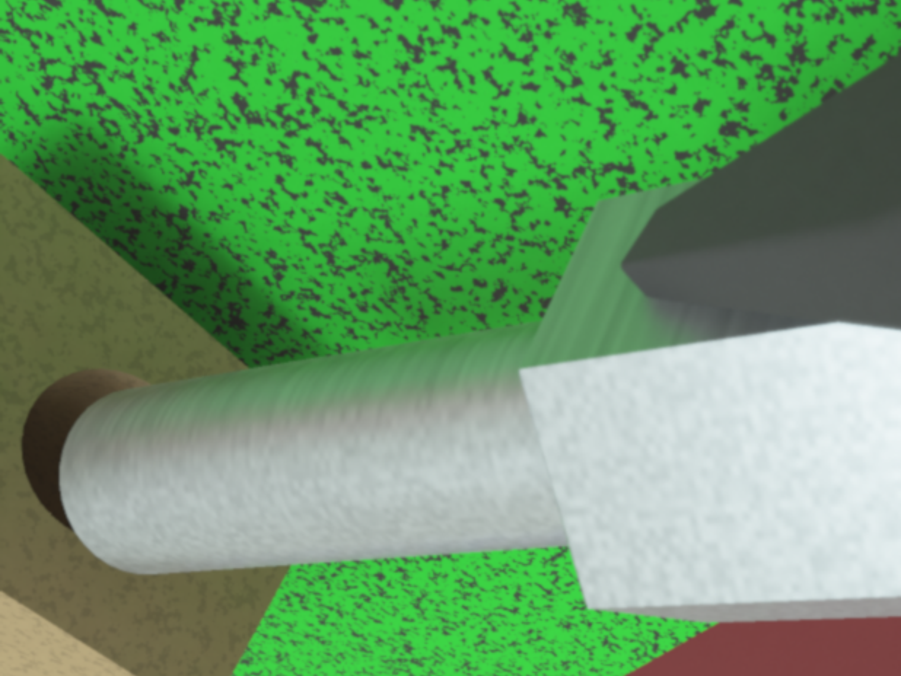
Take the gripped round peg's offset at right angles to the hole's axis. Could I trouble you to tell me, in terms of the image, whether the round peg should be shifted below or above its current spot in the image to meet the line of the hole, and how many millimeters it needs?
Above, 3.3 mm

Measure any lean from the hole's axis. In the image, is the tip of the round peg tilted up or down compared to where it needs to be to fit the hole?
up

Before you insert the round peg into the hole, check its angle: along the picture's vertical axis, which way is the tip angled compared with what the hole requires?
Up

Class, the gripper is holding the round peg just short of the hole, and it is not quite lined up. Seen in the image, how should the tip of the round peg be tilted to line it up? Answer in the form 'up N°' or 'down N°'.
down 8°

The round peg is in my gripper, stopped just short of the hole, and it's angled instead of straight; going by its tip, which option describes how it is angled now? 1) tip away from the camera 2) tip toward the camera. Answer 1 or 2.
2

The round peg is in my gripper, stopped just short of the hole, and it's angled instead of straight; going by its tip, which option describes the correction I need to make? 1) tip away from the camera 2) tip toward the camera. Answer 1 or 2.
1

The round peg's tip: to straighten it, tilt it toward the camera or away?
Away, by 5°.

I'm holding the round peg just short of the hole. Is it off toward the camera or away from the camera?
It's off toward the camera.
